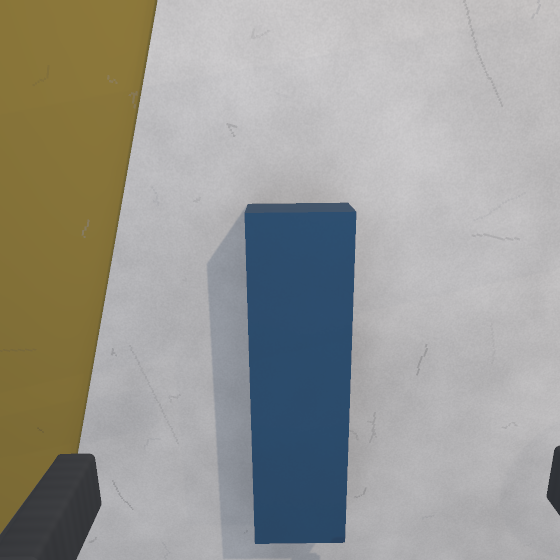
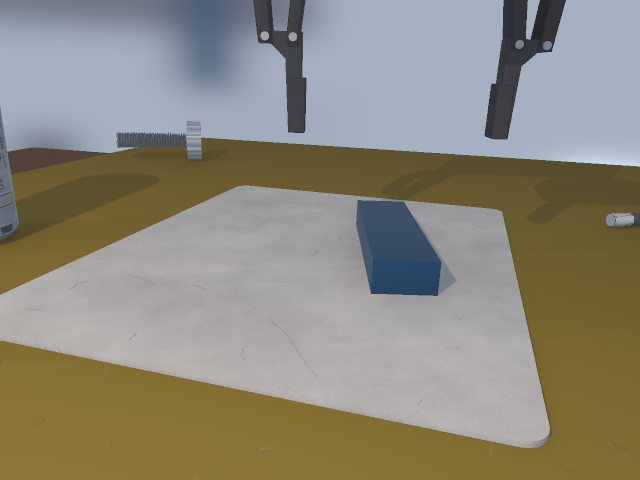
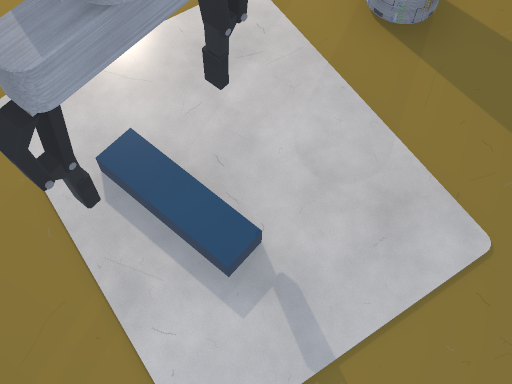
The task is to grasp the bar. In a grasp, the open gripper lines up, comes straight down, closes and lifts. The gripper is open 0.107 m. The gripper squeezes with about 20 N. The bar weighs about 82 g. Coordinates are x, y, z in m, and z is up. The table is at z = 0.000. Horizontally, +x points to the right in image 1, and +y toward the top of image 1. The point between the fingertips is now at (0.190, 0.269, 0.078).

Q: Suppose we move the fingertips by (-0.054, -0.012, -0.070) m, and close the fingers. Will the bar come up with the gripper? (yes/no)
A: no

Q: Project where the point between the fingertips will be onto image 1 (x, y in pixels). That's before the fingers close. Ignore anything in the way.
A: (161, 378)

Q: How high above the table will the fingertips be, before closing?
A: 0.008 m

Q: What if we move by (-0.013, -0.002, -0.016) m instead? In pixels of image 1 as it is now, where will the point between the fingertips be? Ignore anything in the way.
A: (269, 442)
